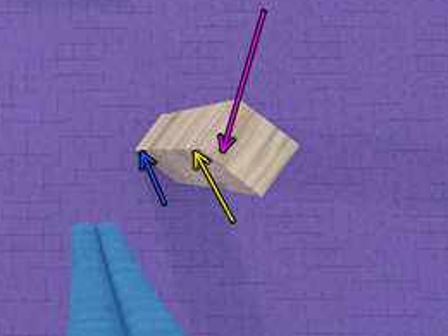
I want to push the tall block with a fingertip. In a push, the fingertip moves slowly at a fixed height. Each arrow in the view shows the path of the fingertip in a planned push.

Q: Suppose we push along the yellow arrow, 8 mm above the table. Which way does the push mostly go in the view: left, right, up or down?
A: up

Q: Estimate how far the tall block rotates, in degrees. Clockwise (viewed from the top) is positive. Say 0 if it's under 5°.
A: -18
